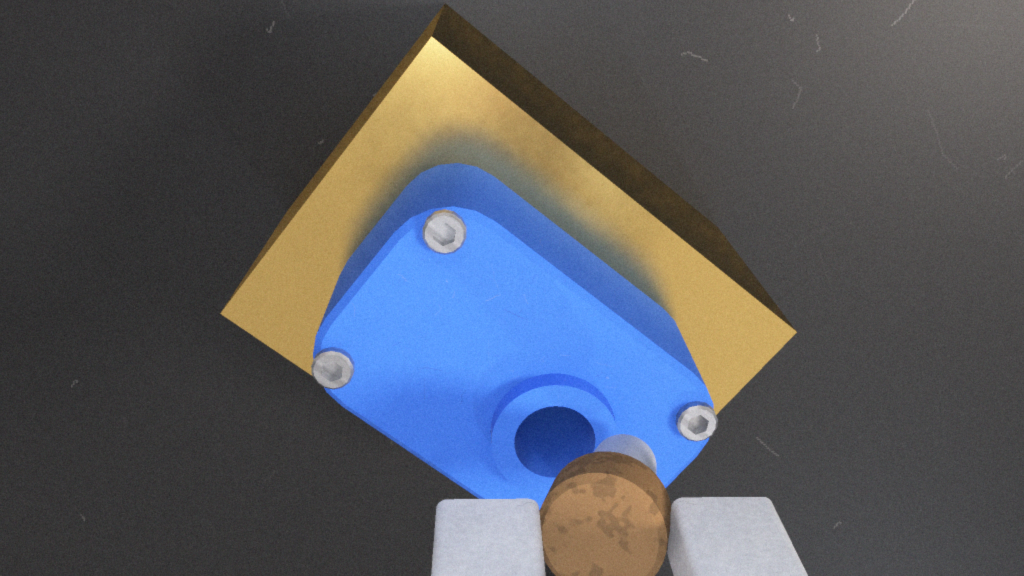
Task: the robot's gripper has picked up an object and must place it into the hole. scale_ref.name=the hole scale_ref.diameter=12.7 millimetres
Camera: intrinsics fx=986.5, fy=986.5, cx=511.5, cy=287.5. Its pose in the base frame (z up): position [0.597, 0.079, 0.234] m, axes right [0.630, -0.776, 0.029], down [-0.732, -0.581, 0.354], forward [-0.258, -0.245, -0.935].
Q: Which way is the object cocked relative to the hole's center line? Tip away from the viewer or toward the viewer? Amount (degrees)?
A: away, 13°
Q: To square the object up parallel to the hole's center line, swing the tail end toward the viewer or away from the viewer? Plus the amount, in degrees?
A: away, 13°
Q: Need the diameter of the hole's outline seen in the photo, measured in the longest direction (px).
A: 81 px
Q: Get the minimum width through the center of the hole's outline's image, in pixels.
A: 71 px
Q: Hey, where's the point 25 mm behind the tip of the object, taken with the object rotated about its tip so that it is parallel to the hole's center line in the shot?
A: [651, 567]
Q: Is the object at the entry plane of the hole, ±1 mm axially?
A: no
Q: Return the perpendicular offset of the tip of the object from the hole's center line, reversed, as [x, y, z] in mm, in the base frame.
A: [-6.2, 7.8, 0.0]
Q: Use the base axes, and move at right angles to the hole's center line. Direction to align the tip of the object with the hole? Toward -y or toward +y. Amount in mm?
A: +y, 7.8 mm
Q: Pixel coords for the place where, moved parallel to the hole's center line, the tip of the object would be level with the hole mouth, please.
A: [618, 441]
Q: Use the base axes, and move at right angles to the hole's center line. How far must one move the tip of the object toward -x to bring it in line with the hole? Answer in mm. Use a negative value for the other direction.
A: 6.2
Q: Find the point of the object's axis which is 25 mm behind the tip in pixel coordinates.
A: [601, 534]
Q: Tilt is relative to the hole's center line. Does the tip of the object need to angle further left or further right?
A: Further left
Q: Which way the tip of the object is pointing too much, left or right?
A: It points too much to the right.
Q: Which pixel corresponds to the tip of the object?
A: [624, 464]
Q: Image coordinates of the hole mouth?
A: [554, 442]
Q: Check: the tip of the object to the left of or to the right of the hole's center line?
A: right
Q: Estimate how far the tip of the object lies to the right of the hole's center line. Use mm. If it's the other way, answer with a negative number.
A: 9.8
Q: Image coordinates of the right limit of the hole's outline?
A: [594, 434]
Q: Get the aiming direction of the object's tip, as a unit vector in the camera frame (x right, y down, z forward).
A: [0.23, -0.18, 0.96]
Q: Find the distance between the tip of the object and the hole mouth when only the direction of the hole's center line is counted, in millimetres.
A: 6.8 mm
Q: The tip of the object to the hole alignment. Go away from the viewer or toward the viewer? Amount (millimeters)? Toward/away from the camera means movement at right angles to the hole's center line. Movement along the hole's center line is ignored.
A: toward, 2.1 mm
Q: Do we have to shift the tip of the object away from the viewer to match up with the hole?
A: no
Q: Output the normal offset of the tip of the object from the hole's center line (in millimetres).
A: 10.0 mm
